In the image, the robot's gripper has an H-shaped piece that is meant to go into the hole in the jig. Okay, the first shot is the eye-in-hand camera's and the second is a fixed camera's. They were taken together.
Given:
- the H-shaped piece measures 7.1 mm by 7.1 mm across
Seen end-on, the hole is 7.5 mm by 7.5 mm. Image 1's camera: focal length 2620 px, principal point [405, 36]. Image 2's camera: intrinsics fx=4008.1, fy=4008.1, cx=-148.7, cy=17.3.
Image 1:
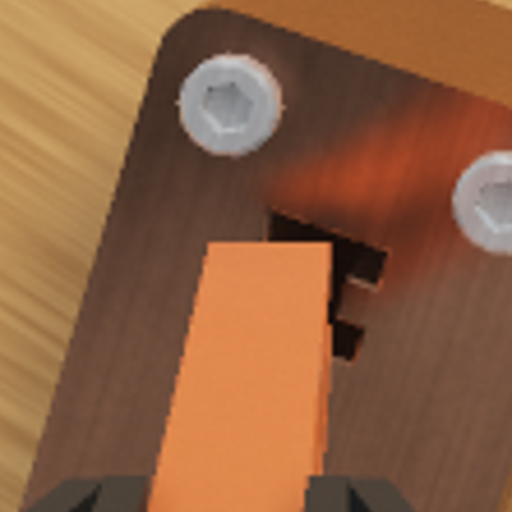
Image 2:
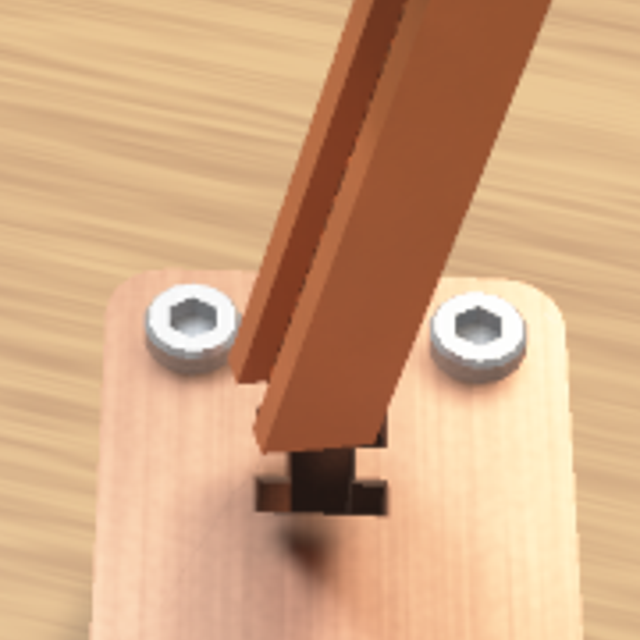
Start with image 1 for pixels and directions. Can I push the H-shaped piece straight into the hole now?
No. Swing the H-shaped piece's back end 11 deg to the left and 3 deg toward the top of the picture, pivoting on its leading end. Turn it 17 deg clockwise, as seen from its back end. Move the H-shaped piece 1.3 mm to the right and 0.8 mm toward the bottom of the picture. Then push it straight in.
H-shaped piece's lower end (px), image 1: [271, 297]
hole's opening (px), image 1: [311, 287]
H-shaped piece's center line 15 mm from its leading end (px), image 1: [257, 391]
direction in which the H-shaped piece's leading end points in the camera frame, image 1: [0.00, -0.24, 0.97]
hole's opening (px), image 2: [321, 461]
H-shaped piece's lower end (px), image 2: [300, 401]
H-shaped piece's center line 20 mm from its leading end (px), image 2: [381, 185]
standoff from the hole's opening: 5.3 mm
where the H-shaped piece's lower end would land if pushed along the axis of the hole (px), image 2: [297, 455]
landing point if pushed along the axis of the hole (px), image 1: [291, 274]
